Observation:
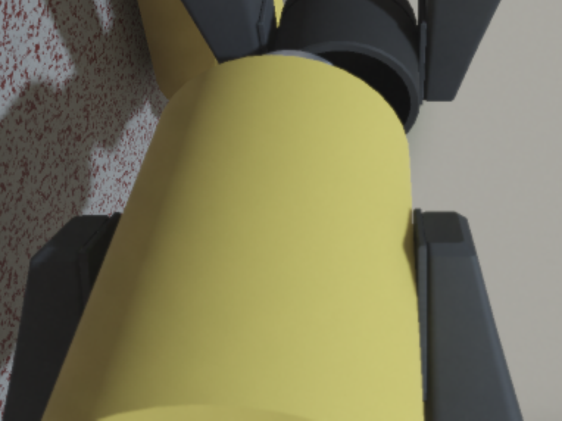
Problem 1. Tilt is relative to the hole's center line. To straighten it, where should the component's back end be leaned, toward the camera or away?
It should be leaned away from the camera.

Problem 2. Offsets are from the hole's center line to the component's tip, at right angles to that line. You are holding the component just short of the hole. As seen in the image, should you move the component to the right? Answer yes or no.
Yes

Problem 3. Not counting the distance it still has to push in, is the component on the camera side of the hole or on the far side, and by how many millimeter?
On the camera side, 0.8 mm.
